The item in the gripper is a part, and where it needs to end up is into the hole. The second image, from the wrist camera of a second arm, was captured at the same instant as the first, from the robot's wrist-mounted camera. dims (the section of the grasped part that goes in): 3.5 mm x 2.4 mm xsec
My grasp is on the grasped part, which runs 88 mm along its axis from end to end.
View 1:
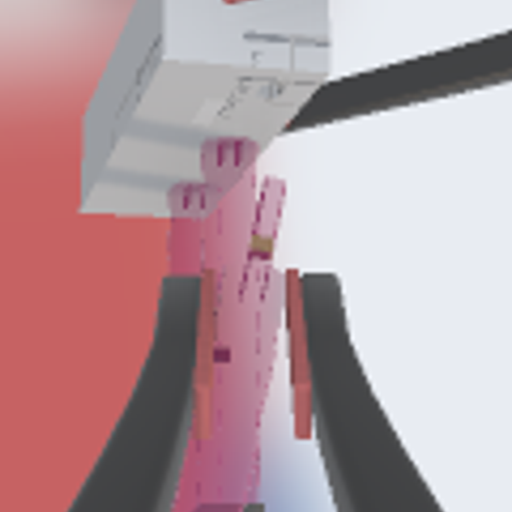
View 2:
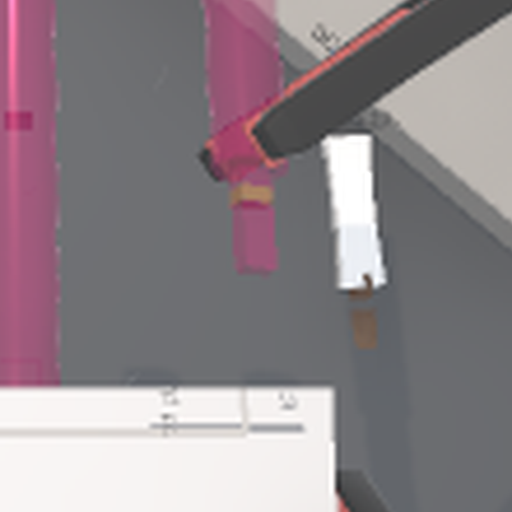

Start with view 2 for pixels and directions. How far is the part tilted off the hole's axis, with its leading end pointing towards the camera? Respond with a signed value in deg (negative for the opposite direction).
13
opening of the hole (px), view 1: [270, 91]
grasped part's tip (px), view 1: [275, 182]
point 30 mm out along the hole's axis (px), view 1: [273, 343]
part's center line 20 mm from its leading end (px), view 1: [240, 351]
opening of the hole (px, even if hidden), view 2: [239, 390]
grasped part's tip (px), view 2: [256, 271]
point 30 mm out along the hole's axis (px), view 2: [230, 96]
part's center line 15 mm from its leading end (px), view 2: [248, 135]
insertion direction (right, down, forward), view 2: [0.00, 0.98, -0.18]
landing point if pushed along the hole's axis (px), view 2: [260, 390]
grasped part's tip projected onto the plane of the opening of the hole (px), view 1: [274, 86]
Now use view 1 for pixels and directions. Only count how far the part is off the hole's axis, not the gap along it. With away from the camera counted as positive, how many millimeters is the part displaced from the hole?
-2.0 mm
